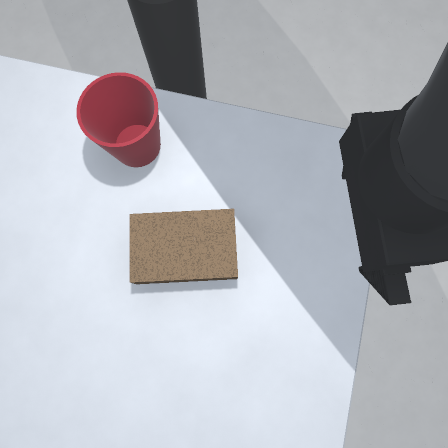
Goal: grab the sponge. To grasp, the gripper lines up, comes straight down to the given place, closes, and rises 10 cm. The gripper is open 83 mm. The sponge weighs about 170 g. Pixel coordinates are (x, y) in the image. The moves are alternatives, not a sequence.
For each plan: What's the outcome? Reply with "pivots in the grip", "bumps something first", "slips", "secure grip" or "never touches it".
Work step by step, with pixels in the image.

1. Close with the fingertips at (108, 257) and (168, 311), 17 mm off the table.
Way in: clear.
The fingers overlap it by 13 mm from their tips.
They meet a corner or a slope.
That's too steep for friction to hold.
Answer: slips

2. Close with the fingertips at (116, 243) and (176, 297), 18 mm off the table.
Way in: clear.
The fingers overlap it by 11 mm from their tips.
They meet a corner or a slope.
That's too steep for friction to hold.
Answer: slips
